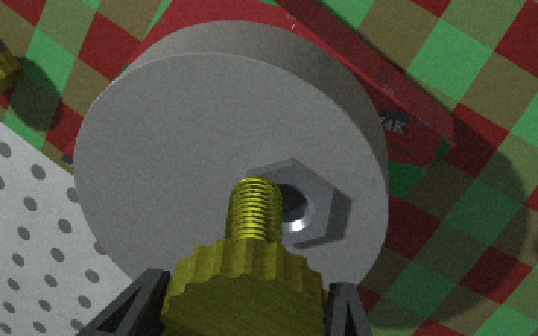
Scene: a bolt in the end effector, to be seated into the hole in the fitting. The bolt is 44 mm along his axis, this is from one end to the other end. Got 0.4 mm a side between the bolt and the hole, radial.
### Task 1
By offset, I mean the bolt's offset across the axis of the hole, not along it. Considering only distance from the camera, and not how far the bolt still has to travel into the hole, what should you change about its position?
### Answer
Move it farther from the camera
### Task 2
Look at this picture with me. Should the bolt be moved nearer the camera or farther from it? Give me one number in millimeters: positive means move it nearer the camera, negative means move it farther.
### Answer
-20.8 mm
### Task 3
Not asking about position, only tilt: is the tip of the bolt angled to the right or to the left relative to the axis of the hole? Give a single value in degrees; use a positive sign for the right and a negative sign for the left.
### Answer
-7
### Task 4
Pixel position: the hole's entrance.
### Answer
[285, 208]
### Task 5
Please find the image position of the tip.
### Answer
[256, 197]
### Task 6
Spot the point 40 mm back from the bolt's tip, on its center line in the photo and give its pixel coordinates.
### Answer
[246, 319]
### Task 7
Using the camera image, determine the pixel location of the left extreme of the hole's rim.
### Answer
[263, 202]
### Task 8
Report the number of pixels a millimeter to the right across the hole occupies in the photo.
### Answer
3.5
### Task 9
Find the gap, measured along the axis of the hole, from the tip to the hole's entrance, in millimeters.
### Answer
28.9 mm
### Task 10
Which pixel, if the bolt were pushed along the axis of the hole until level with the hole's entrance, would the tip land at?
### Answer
[275, 139]
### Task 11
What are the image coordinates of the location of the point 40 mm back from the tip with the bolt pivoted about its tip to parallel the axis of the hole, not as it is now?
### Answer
[218, 316]
